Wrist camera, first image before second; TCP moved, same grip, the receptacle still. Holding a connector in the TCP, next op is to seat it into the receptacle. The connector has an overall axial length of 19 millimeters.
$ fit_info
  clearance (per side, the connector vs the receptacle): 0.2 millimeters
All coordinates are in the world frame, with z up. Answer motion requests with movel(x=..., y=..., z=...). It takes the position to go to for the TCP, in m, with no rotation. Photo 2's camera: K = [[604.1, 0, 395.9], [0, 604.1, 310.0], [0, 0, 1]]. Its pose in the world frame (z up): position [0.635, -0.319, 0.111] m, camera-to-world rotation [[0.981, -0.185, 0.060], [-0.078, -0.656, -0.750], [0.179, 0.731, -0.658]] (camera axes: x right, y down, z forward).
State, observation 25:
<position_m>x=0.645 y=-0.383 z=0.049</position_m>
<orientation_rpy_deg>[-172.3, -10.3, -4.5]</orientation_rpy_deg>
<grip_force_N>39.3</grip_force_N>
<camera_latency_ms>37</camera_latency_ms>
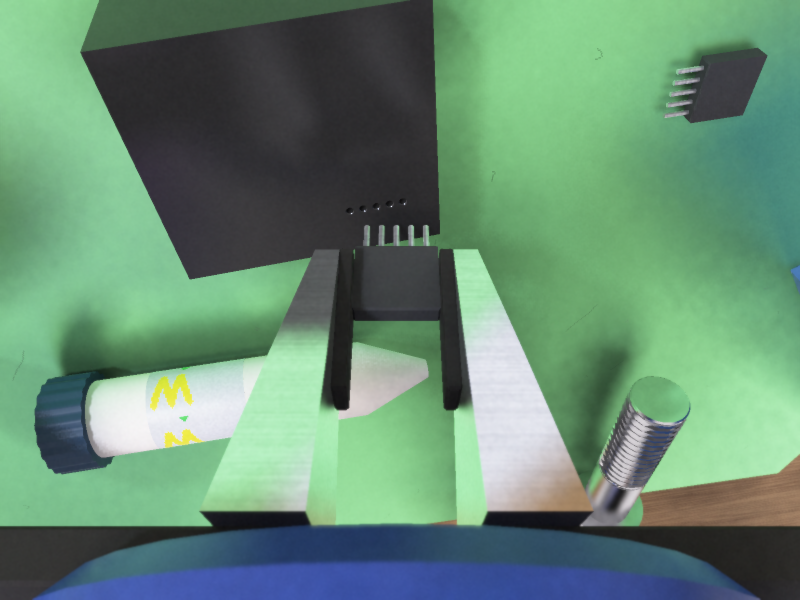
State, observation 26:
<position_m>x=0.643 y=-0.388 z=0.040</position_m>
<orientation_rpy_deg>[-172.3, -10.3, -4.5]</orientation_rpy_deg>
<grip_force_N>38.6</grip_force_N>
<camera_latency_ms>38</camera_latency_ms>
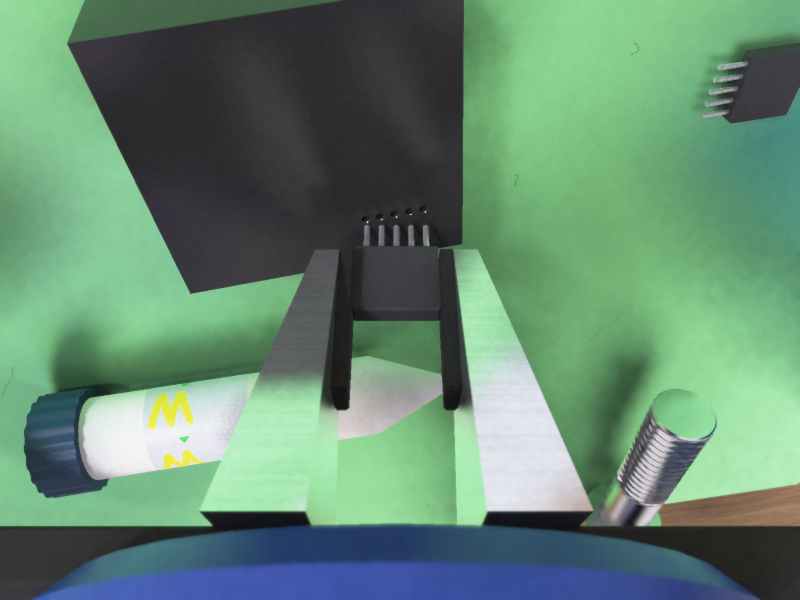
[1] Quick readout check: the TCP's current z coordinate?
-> 0.040 m
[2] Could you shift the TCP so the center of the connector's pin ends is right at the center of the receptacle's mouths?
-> movel(x=0.643, y=-0.386, z=0.039)
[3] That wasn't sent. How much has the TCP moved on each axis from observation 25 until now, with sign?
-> x=-0.002 y=-0.005 z=-0.009
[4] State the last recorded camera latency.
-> 38 ms
